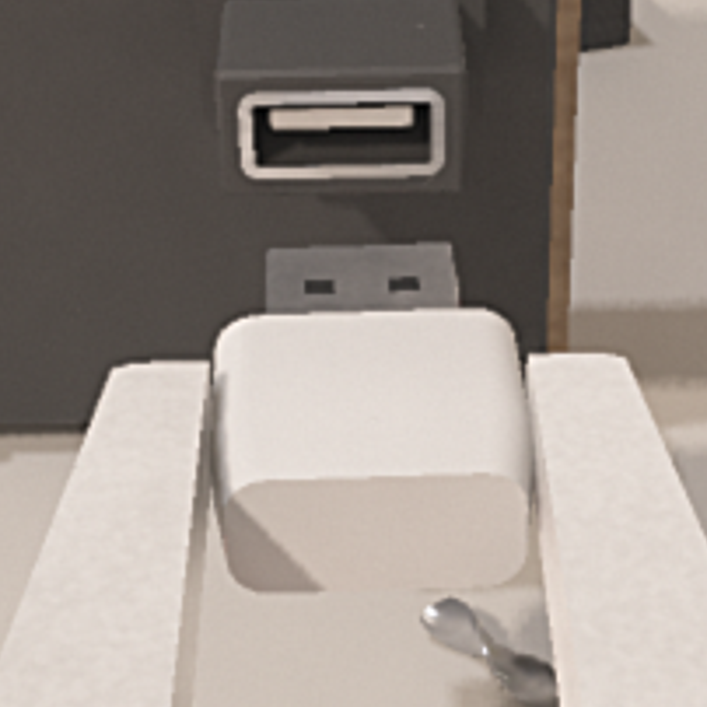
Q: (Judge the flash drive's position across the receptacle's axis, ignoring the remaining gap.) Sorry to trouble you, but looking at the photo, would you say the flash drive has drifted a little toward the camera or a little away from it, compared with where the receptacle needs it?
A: away

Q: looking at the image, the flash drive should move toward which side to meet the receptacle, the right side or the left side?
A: the left side

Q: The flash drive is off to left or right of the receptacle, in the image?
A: Right

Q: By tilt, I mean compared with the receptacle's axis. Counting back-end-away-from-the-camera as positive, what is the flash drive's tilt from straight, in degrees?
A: -2 degrees
